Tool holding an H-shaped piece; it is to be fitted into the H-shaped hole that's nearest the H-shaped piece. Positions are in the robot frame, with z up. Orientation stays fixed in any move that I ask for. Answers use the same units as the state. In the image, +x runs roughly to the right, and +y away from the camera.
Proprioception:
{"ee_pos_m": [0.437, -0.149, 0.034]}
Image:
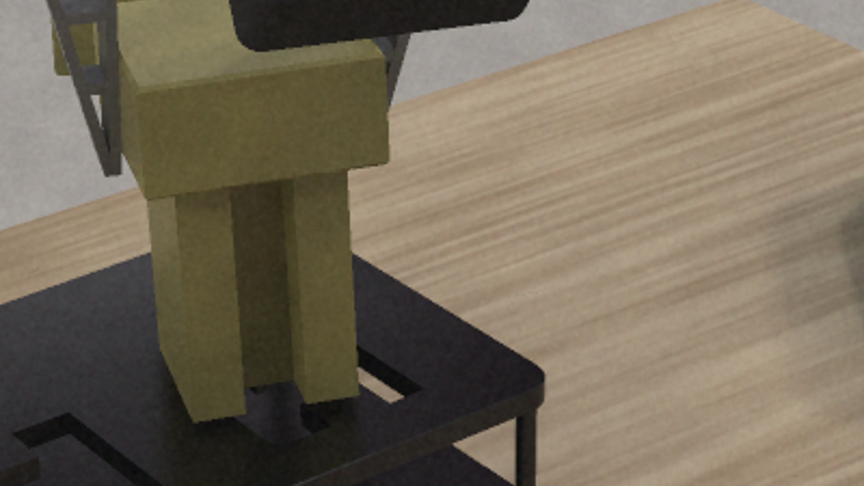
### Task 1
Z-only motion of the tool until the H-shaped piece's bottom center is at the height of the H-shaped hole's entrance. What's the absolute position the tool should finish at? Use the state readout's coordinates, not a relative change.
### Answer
[0.437, -0.149, 0.032]
